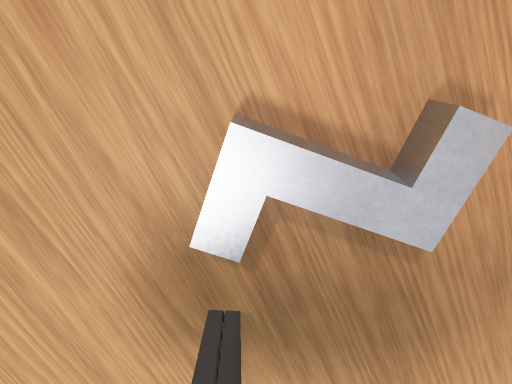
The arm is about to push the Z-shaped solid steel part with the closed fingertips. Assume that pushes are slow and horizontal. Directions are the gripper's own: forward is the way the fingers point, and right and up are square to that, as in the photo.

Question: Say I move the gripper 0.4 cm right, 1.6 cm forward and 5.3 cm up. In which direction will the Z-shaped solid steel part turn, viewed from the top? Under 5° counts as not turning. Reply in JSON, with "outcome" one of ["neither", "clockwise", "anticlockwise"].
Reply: {"outcome": "clockwise"}

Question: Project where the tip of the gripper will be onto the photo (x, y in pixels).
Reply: (235, 175)

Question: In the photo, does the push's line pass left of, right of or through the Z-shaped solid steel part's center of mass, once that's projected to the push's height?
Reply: Left of it
